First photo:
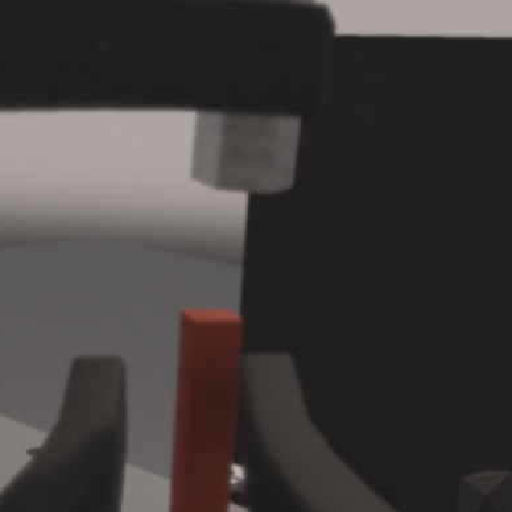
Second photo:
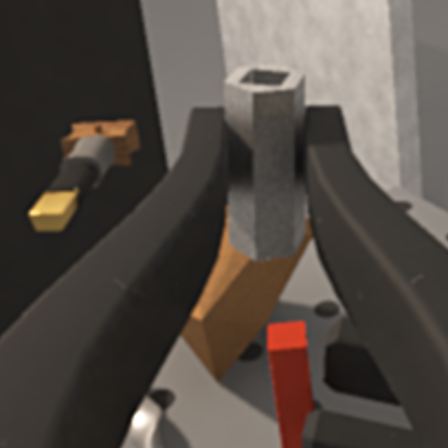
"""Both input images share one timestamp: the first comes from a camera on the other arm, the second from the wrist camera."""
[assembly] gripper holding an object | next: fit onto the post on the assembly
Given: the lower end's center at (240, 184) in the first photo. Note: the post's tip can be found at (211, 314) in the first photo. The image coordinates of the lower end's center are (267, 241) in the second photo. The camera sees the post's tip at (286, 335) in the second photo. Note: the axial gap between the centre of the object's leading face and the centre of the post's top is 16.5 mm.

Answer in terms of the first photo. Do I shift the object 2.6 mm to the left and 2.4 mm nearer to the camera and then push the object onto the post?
No. Swing the object's top 2.1° to the left and 5.2° further from the camera, pivoting on its lower end. Roll it 17.3° anticlockwise, as seen from its top. Then make that move, and guide it straight on.
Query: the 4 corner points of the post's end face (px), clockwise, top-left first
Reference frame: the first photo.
(180, 309), (227, 309), (243, 320), (194, 320)
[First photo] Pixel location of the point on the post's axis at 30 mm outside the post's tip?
(227, 73)
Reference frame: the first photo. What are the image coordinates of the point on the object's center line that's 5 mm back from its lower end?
(245, 144)
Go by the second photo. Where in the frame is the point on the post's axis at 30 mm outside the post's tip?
(266, 177)
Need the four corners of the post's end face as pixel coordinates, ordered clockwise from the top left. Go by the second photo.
(267, 324), (304, 321), (306, 346), (268, 350)
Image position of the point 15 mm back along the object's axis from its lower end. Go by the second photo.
(266, 159)
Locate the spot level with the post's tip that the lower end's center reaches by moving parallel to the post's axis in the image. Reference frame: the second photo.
(277, 323)
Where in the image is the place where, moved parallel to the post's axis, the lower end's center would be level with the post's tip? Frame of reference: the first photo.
(232, 312)
